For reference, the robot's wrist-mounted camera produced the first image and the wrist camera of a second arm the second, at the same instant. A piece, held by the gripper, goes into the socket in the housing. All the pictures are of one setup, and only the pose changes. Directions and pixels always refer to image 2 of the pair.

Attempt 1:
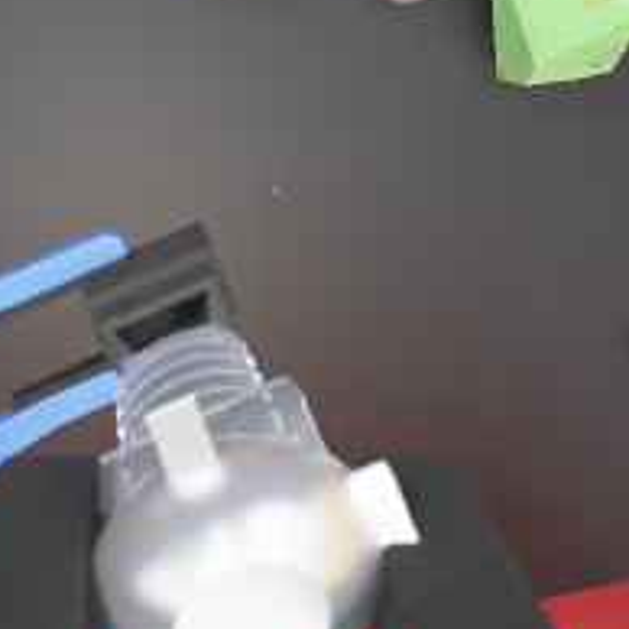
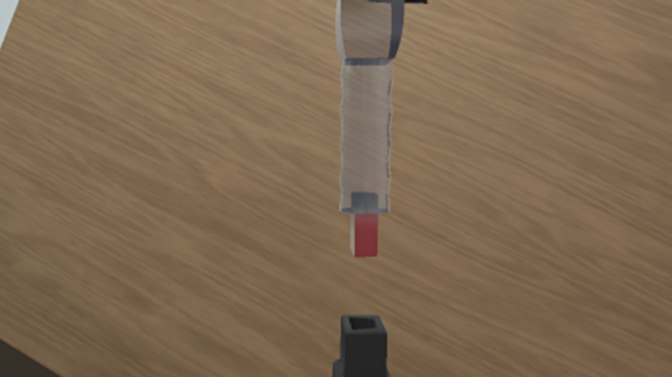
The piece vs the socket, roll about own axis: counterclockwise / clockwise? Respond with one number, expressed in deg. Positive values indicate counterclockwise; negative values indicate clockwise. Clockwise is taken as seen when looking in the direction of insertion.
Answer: 0.0
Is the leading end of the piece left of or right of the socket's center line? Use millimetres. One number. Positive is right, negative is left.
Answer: -0.1
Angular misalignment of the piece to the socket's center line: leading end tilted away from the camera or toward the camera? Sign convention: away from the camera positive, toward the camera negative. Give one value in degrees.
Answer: 0.0
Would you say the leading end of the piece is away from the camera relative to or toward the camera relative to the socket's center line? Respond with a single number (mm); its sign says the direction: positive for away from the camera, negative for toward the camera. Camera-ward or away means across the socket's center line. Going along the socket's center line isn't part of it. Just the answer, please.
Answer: 0.2
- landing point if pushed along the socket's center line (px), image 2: (362, 322)

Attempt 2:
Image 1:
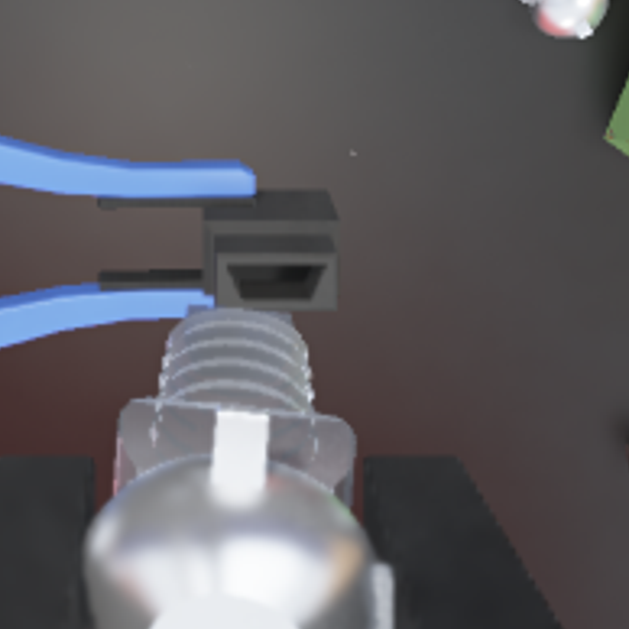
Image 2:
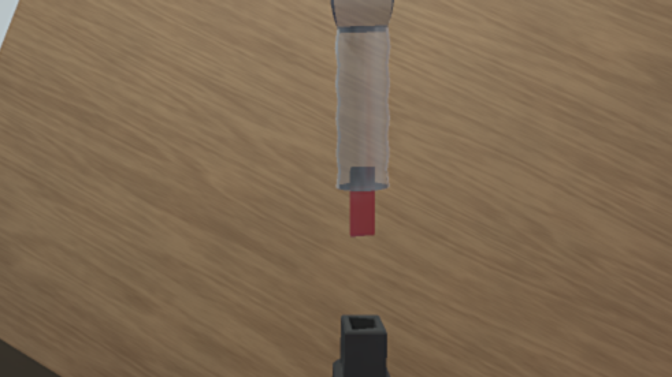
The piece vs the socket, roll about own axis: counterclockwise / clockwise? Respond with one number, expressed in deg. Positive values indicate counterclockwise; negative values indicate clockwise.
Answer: -4.4
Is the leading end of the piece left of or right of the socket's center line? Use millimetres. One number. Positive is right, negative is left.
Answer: -0.4
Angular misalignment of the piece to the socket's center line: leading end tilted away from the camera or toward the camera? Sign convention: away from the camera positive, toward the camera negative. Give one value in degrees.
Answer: 2.7
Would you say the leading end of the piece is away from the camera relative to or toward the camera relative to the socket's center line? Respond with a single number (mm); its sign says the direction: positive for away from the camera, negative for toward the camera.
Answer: -5.7
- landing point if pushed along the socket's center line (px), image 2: (360, 328)

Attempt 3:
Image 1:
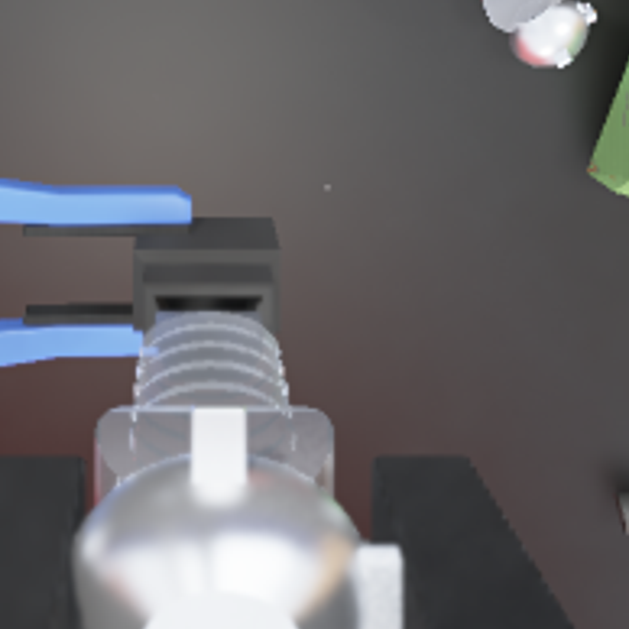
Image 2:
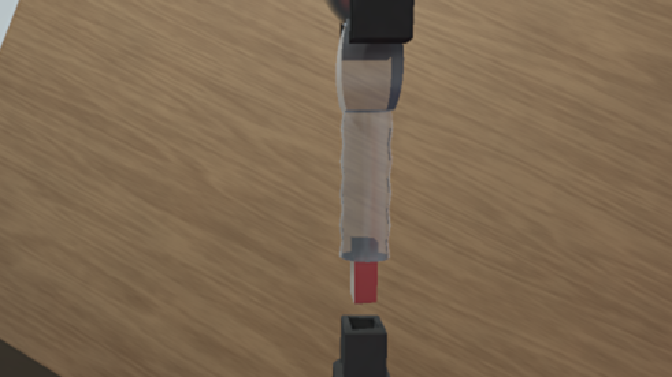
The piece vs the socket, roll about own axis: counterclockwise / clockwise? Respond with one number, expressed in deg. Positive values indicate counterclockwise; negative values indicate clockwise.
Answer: 0.0
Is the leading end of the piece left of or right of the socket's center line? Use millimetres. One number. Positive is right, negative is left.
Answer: 0.0
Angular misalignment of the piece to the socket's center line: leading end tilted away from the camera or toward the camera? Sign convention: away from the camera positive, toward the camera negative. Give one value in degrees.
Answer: 0.0
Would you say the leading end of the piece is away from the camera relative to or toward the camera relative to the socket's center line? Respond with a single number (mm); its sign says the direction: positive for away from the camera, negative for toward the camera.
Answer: 0.0
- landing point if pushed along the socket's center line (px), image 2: (363, 322)

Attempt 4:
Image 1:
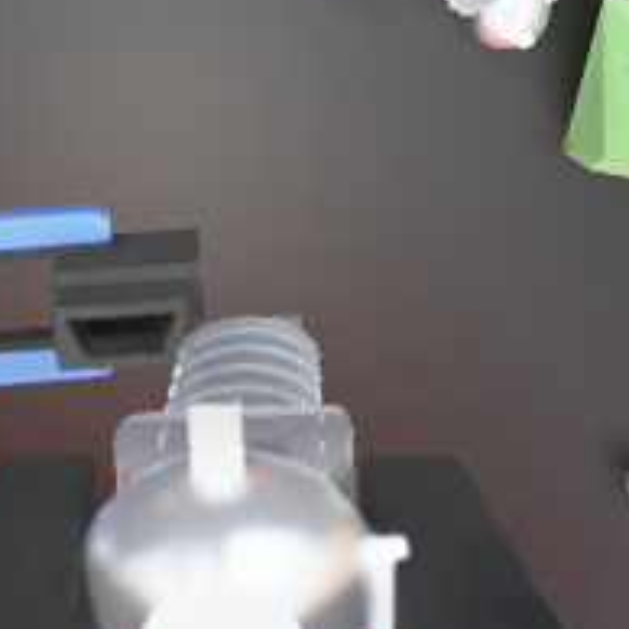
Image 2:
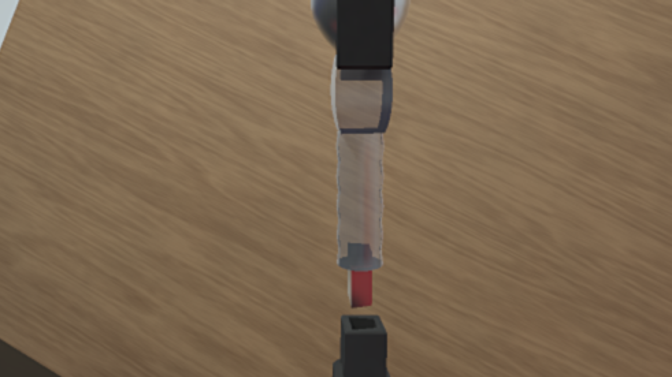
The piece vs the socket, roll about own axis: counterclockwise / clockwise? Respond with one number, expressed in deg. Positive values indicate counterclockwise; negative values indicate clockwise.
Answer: 0.1
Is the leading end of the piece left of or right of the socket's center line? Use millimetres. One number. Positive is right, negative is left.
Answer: -0.7
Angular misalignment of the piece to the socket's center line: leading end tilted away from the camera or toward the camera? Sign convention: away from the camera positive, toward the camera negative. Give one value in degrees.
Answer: 4.2
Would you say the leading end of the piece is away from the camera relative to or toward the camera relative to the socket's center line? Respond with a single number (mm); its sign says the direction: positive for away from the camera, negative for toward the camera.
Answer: 15.3
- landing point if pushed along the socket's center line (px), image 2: (359, 307)
